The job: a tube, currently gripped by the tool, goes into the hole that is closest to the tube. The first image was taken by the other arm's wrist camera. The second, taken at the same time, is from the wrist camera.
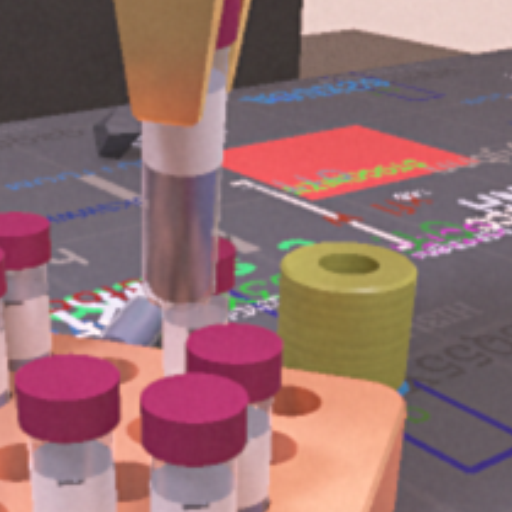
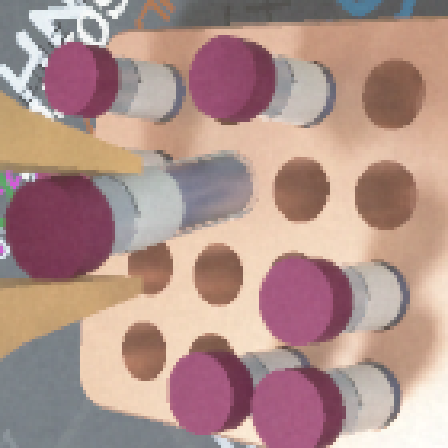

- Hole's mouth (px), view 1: (162, 429)
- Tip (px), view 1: (178, 292)
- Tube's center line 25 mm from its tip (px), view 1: (183, 136)
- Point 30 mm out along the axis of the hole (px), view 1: (160, 252)
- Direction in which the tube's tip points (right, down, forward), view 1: [-0.05, 0.75, 0.66]
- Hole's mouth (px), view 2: (300, 189)
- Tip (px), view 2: (232, 184)
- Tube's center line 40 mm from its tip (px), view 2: (69, 225)
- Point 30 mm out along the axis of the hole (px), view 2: (194, 182)
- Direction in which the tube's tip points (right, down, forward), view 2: [0.55, -0.16, 0.82]
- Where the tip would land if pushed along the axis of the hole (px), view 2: (314, 190)
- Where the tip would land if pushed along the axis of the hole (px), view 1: (178, 432)
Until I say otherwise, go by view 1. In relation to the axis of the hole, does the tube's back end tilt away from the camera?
No
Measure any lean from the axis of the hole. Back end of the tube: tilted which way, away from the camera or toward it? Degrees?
Toward the camera, 11°
